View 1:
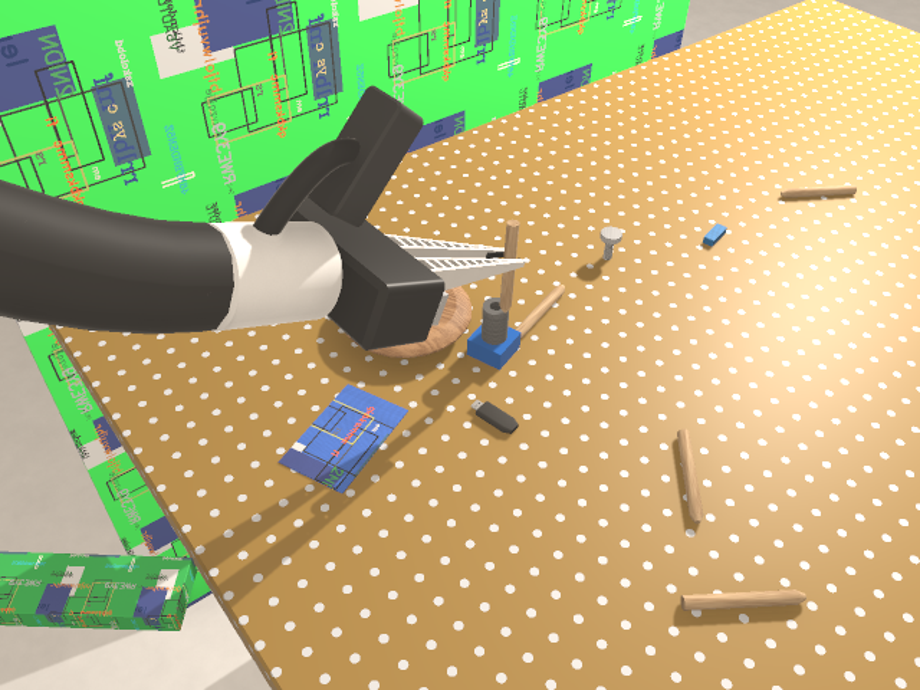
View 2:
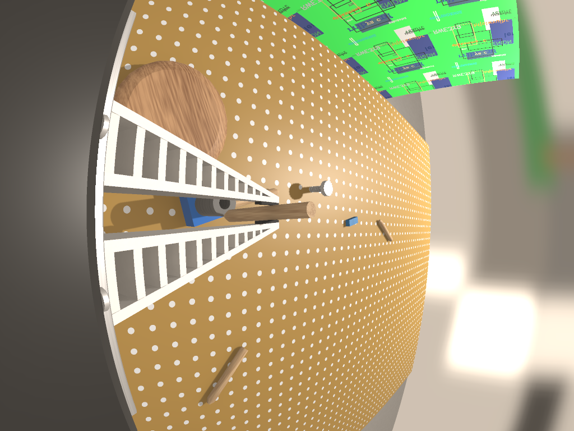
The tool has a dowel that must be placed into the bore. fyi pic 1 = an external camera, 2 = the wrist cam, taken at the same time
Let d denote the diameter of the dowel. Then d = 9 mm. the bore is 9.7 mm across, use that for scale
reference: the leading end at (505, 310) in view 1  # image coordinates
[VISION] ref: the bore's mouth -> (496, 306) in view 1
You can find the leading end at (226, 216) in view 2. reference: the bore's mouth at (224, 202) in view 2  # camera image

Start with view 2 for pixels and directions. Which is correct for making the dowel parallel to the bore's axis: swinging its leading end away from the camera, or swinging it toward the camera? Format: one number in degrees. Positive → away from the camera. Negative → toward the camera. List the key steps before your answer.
If it were straight, the dowel would be seen about 32° from end-on
It's seen about 37° from end-on
Its back end leans 37 - 32 = 5° away from the camera, so its leading end points toward the camera
Answer: 5

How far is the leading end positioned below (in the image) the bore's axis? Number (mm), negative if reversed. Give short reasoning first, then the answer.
Leading end at (226, 216), bore at (224, 202)
Gap along the axis ≈ 1.9 mm
Pushed straight in, it lands at (224, 216)
Its miss has a component of 13.2 px down in the image
Scale that way ≈ 1.34 px/mm
Offset = 13.2 / 1.34 = 9.9 mm
Answer: 9.9
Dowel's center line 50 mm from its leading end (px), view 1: (510, 254)
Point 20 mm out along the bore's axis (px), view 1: (497, 285)
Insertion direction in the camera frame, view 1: [-0.02, 0.72, 0.70]
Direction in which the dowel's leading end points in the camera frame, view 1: [-0.04, 0.78, 0.63]
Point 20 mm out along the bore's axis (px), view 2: (240, 202)
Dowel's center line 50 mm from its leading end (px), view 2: (275, 212)
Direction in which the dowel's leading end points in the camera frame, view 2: [-0.77, 0.05, 0.64]
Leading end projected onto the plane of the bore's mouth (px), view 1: (504, 312)

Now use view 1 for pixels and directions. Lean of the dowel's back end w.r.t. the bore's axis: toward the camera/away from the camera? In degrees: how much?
Away, 5°

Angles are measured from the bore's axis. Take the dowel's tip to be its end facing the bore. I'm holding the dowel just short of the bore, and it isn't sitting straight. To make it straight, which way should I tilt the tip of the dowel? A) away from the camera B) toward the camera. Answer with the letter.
A
